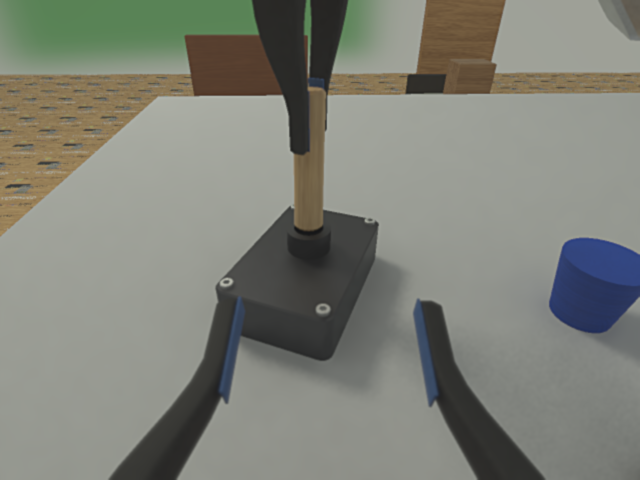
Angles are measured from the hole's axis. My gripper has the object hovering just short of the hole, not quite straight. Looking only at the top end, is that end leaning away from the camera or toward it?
Away from the camera.
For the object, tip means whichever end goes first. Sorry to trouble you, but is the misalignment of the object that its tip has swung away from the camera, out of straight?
No
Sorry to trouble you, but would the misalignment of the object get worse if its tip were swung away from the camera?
No
